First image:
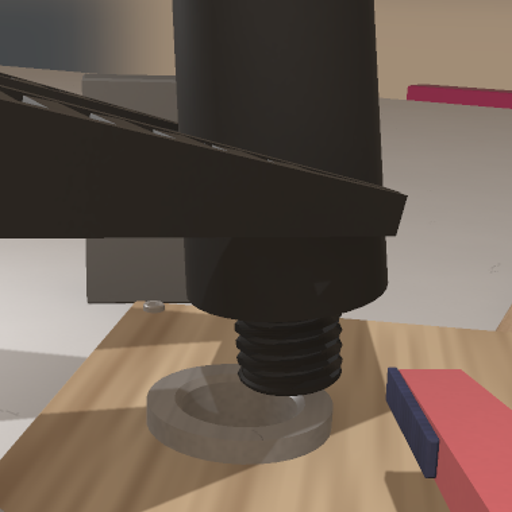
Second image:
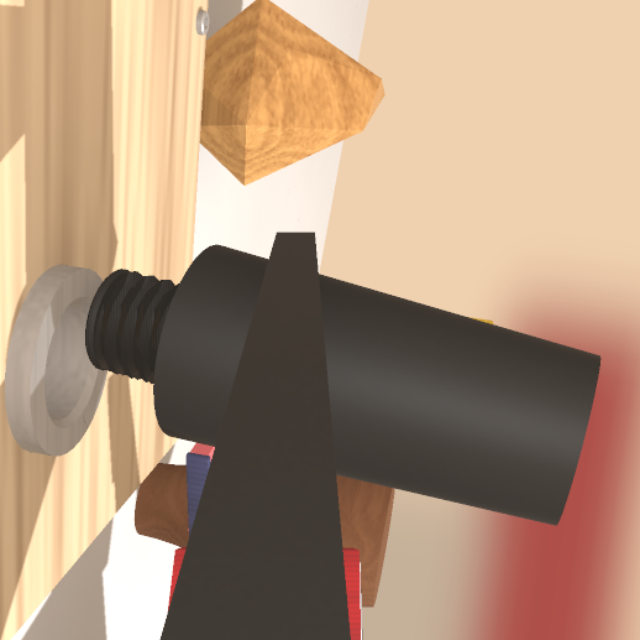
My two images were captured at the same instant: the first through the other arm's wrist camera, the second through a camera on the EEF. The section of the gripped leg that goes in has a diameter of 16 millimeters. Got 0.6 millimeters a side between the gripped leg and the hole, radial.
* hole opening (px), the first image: [239, 398]
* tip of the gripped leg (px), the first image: [290, 375]
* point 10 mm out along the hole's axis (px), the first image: [242, 335]
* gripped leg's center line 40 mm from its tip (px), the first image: [276, 102]
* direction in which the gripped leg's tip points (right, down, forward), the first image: [0.08, 0.91, 0.41]
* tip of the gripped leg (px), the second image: [110, 318]
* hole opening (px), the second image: [74, 362]
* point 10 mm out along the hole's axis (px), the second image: [140, 373]
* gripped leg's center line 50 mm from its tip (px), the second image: [433, 402]
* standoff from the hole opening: 2 mm
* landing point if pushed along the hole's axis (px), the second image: [94, 316]
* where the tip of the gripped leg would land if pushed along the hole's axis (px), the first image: [289, 389]
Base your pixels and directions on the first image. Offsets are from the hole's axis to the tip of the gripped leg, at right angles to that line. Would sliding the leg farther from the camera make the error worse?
Yes
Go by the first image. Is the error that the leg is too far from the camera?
Yes
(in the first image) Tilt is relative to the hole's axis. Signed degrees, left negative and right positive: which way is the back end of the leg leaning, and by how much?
-6°
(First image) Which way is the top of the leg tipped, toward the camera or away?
toward
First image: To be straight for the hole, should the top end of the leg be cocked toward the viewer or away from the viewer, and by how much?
Away from the viewer, 3°
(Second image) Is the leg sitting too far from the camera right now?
Yes
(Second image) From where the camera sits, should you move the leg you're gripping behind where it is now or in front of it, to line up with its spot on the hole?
In front
